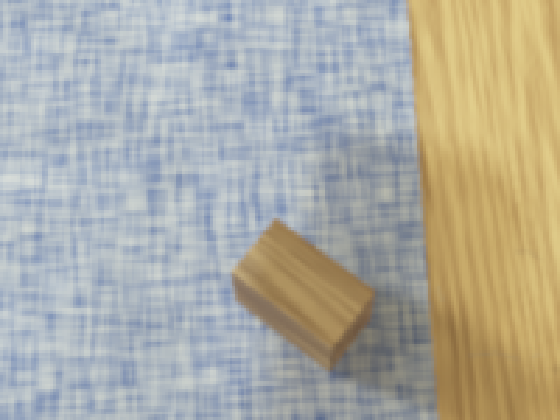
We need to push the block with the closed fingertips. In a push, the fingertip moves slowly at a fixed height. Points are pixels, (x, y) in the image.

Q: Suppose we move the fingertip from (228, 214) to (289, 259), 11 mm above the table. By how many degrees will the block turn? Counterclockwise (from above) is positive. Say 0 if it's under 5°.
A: -15

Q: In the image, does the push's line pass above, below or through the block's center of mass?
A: Above it
